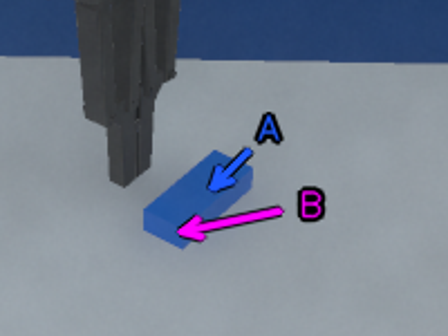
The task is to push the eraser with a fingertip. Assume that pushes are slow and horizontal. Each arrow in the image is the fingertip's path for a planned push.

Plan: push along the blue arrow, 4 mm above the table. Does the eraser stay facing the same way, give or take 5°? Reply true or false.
true
